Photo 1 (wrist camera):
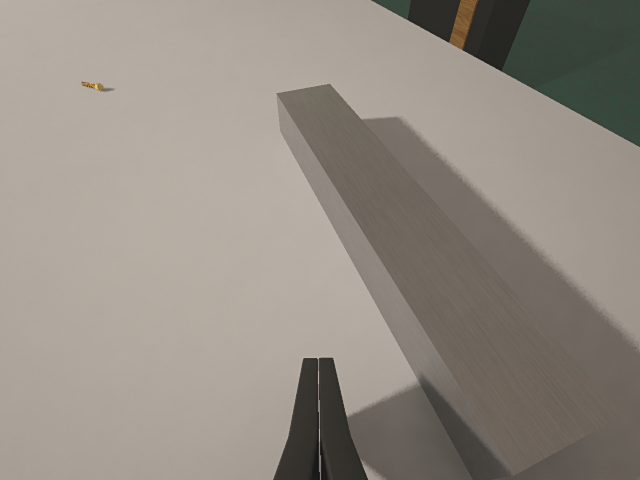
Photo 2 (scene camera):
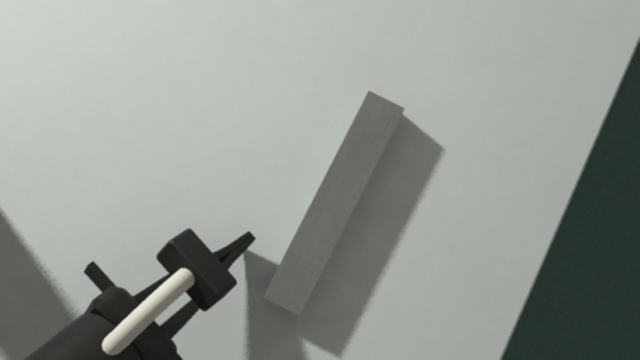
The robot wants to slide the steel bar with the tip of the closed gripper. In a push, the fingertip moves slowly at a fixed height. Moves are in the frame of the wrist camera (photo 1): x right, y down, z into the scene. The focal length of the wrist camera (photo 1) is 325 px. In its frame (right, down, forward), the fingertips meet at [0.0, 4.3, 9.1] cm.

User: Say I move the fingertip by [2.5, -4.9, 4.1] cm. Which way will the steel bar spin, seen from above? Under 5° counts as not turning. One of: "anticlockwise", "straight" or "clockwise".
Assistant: anticlockwise

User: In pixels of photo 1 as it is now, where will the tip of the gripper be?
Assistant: [381, 225]

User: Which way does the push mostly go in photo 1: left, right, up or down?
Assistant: up
